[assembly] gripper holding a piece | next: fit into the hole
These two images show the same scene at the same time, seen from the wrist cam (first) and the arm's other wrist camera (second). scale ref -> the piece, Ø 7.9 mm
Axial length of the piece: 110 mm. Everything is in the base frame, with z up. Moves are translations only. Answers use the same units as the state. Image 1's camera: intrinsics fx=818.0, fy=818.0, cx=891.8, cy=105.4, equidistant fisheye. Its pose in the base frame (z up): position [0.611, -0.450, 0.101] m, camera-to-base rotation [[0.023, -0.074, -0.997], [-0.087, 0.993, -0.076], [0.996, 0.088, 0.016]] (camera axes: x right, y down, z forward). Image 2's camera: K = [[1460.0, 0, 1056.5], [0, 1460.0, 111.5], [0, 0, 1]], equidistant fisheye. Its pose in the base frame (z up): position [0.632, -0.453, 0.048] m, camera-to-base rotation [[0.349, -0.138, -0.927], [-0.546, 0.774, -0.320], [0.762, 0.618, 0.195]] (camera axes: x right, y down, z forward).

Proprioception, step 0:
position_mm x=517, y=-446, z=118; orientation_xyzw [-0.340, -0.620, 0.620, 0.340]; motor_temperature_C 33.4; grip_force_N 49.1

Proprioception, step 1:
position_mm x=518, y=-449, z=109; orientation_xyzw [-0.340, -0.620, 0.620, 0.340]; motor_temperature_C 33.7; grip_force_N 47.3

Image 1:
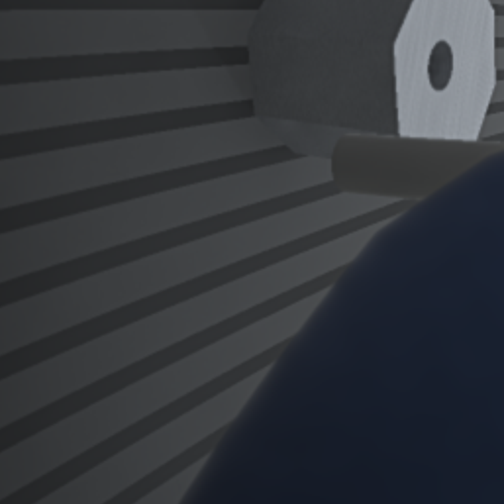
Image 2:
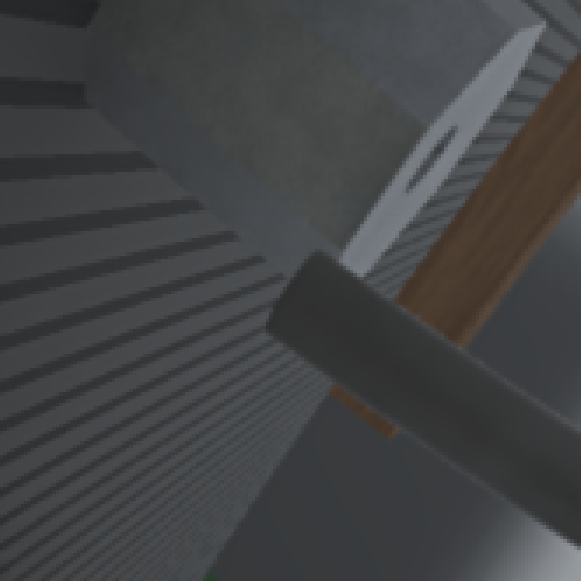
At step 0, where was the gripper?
x=517, y=-446, z=118

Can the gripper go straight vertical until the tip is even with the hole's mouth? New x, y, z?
x=518, y=-449, z=109
